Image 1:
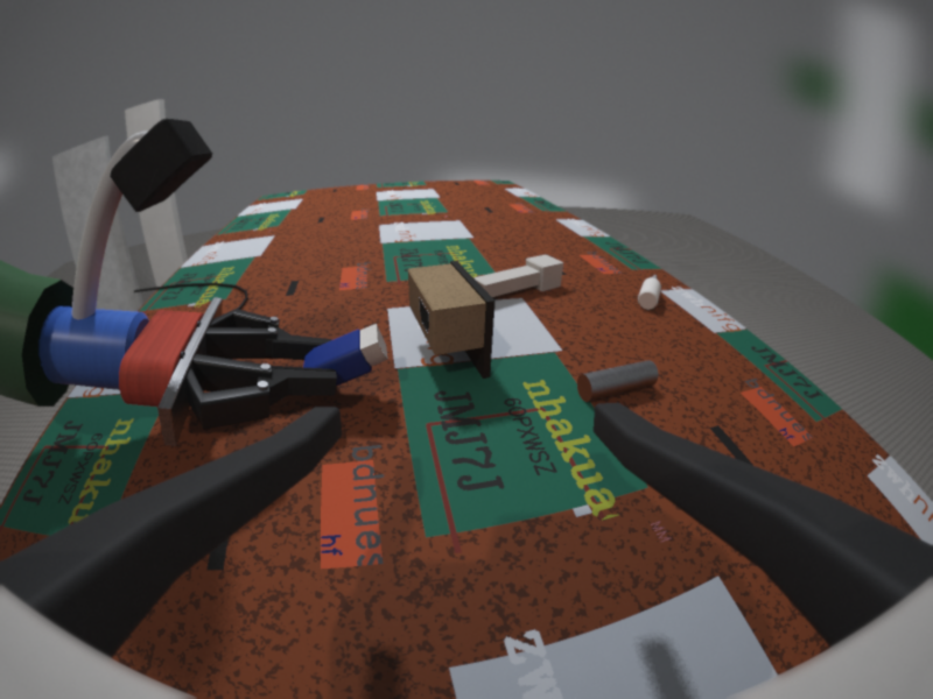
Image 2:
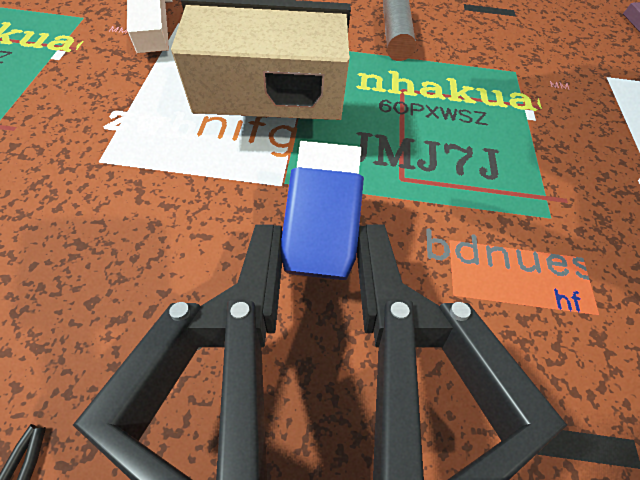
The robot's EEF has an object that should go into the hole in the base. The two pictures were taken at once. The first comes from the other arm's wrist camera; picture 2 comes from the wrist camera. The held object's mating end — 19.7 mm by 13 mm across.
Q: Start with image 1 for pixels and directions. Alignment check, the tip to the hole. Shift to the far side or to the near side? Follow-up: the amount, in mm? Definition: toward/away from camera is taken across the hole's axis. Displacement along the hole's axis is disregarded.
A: far side, 9.6 mm

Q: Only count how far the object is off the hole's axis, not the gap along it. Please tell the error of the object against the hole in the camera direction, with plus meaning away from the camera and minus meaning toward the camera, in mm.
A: -9.6 mm

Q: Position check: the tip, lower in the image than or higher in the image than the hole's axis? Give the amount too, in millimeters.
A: lower, 10.1 mm

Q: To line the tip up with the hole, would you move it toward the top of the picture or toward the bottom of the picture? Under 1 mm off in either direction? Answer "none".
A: up

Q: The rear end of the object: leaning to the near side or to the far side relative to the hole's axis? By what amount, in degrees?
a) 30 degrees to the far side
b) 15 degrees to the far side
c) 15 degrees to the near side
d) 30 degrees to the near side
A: b

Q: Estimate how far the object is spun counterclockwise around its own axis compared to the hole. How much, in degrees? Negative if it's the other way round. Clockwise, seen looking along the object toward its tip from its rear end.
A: 3

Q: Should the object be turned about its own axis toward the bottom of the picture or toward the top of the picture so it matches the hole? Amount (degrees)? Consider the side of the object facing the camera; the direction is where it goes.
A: down, 3 degrees

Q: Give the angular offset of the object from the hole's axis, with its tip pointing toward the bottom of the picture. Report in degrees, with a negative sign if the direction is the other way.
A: -14

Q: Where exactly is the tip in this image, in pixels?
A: [382, 342]

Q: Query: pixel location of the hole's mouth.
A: [424, 316]

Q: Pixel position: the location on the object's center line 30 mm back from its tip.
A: [330, 364]

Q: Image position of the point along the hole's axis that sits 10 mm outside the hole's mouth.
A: [406, 319]

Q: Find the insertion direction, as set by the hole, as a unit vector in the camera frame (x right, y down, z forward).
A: [0.94, -0.16, 0.30]

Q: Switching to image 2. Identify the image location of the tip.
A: [330, 152]

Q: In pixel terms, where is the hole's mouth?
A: [293, 90]

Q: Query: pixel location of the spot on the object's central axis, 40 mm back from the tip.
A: [316, 268]

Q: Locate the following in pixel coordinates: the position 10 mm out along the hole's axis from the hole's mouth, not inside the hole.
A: [292, 109]

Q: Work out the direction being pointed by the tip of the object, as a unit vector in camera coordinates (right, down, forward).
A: [0.11, -0.98, 0.18]

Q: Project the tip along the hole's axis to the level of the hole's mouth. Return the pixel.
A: [329, 101]

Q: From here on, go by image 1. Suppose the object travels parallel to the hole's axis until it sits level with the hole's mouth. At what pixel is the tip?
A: [430, 334]
